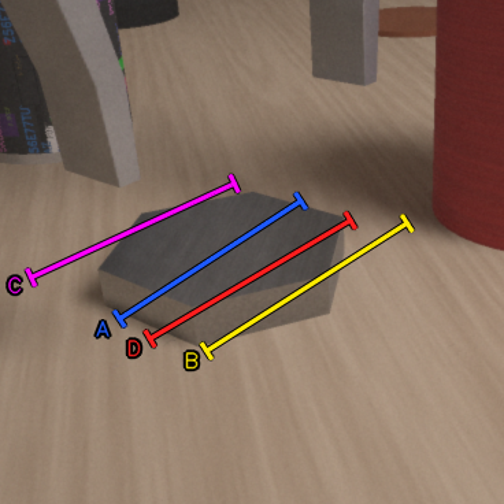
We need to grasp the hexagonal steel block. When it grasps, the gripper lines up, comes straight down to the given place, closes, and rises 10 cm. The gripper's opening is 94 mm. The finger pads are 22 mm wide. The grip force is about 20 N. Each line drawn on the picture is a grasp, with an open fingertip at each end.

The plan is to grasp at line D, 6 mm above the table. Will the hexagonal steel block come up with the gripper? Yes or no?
Yes
